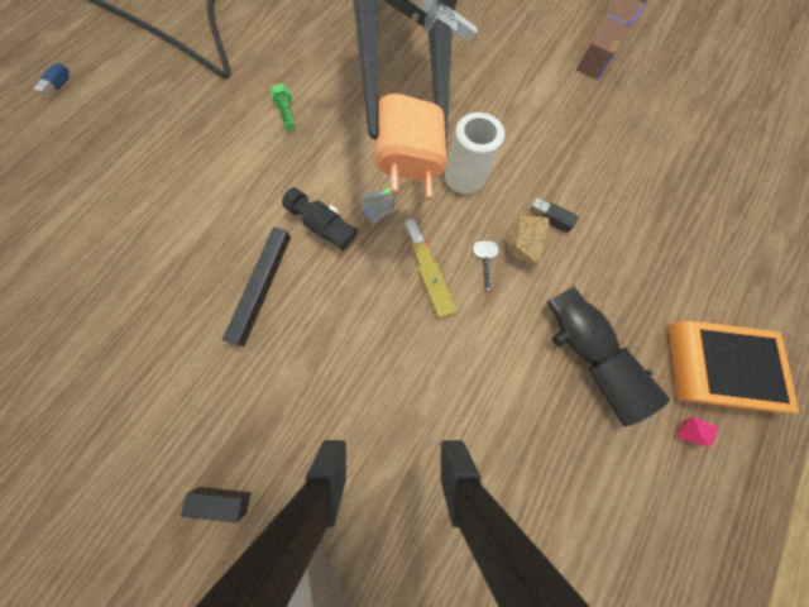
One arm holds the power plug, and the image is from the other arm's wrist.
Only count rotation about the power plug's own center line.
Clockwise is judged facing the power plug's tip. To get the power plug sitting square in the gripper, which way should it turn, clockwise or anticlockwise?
Clockwise

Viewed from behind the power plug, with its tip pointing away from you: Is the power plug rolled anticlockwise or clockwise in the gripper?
Clockwise

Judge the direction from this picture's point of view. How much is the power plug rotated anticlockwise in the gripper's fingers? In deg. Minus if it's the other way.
+12.0
